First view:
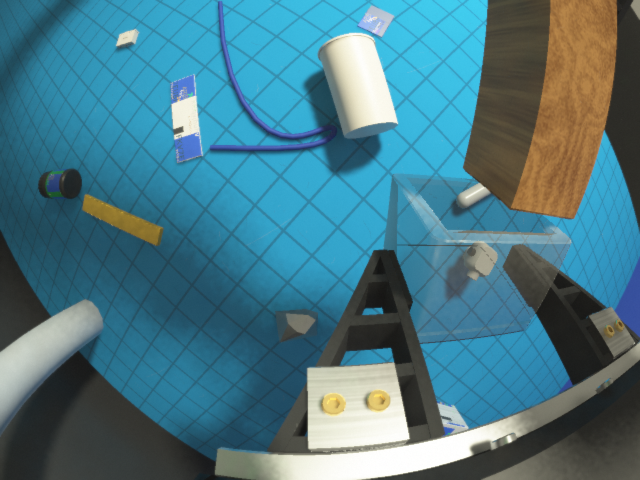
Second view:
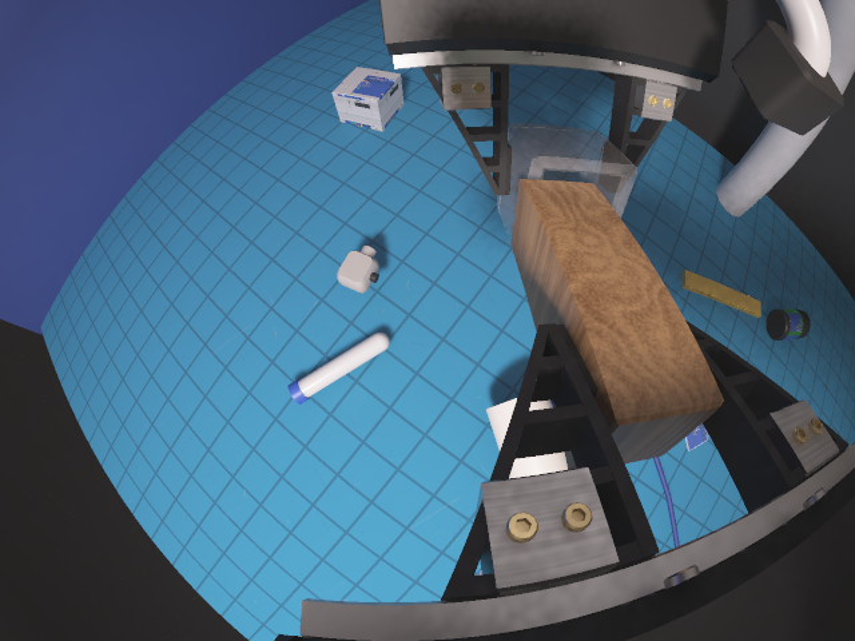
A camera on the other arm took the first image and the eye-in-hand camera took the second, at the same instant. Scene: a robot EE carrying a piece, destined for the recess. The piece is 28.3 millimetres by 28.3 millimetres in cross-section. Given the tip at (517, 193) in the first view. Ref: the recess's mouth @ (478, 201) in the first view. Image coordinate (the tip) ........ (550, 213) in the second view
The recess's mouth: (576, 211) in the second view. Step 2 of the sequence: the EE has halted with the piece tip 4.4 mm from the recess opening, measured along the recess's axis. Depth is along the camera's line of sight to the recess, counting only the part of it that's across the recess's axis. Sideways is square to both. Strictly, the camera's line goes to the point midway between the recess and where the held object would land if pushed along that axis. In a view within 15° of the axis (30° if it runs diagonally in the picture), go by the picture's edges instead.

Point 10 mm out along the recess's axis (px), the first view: (485, 169)
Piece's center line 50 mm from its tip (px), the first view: (551, 35)
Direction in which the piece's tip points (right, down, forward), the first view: [-0.05, 0.83, 0.55]
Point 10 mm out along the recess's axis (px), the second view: (586, 226)
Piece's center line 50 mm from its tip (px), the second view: (597, 311)
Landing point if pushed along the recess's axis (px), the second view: (547, 206)
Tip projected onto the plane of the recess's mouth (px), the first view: (514, 206)
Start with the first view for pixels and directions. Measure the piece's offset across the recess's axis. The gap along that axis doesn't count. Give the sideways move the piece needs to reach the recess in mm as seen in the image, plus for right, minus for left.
-11.7 mm
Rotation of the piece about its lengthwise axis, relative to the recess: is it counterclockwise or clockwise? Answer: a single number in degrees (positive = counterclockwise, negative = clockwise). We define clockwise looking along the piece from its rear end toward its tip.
1
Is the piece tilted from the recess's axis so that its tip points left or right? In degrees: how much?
Left, 4°
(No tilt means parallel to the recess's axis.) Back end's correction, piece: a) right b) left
b
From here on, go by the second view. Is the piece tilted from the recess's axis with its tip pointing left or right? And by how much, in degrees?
Right, 1°
